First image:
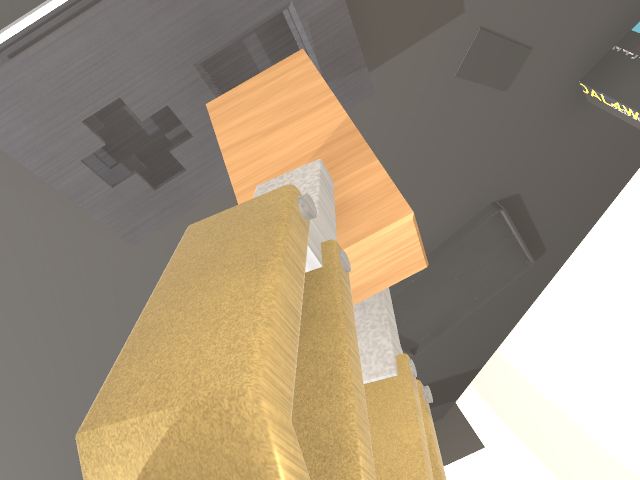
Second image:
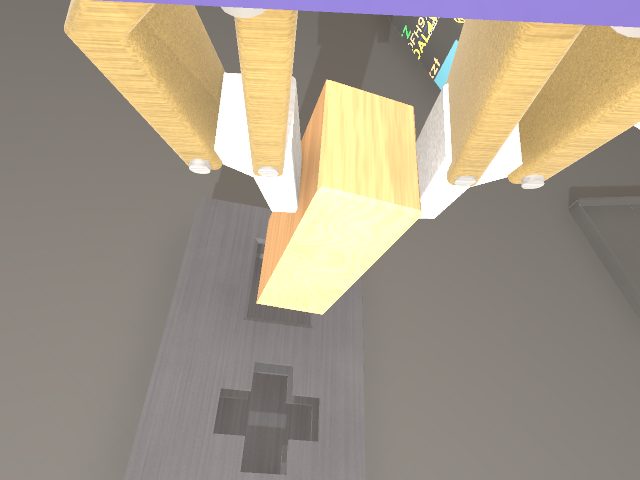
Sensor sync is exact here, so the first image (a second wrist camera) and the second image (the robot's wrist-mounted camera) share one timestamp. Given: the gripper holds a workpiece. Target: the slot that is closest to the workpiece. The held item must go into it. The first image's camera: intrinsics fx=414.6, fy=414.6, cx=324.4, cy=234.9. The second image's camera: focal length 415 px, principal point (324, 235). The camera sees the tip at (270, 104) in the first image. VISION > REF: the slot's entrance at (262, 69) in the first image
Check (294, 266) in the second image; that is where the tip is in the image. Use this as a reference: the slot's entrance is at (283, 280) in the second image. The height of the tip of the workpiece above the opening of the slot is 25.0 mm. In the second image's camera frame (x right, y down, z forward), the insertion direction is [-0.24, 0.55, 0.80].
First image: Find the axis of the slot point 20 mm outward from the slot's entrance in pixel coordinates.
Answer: (277, 89)

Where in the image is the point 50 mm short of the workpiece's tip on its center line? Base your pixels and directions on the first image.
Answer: (312, 190)

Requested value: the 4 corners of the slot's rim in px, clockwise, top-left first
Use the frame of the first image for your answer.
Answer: (199, 65), (289, 8), (317, 73), (239, 122)

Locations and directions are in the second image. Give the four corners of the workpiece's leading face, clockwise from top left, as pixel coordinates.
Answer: (269, 223), (324, 235), (319, 312), (258, 302)

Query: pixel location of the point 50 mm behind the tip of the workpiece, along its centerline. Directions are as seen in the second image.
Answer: (330, 208)

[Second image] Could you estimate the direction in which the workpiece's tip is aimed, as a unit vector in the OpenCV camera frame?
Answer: [-0.31, 0.47, 0.83]

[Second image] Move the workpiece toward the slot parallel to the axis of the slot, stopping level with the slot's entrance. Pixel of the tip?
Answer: (284, 291)

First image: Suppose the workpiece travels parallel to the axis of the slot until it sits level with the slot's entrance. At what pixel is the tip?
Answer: (252, 79)

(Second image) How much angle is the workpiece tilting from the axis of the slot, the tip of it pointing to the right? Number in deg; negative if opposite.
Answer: -5

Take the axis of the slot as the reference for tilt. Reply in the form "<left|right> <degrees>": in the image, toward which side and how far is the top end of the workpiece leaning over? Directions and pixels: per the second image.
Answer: right 5

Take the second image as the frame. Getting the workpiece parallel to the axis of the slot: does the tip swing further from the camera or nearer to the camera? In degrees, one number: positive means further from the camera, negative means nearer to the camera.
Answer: -4

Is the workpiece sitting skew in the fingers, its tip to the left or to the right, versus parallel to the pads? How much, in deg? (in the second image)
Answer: Left, 17°

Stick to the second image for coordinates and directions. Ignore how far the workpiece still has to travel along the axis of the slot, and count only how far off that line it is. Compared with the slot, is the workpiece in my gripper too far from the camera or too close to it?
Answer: It's too close to the camera.

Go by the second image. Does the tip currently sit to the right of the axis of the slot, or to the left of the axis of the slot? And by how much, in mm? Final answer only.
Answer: Right, 2.5 mm

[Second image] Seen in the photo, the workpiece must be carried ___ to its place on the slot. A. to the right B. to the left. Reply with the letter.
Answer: B

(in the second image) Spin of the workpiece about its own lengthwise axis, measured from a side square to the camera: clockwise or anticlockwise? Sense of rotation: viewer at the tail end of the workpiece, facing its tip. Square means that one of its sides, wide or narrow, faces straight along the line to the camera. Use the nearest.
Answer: Anticlockwise

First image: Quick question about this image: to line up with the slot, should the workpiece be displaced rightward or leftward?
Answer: It should be displaced rightward.

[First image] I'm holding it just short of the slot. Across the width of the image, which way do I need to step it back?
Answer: To the right.
